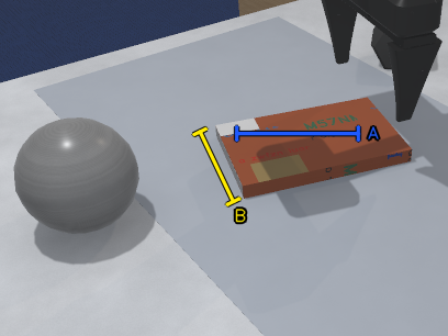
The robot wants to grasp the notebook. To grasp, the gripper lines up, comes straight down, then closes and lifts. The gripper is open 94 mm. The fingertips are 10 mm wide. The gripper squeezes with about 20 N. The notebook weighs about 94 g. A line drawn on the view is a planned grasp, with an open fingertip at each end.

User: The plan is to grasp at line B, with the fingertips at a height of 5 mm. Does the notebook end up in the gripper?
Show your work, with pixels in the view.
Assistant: Open fingertips: (200, 131) and (233, 201)
Way in: clear.
Between the pads: nothing. They close 4 mm to the side of it.
Answer: No
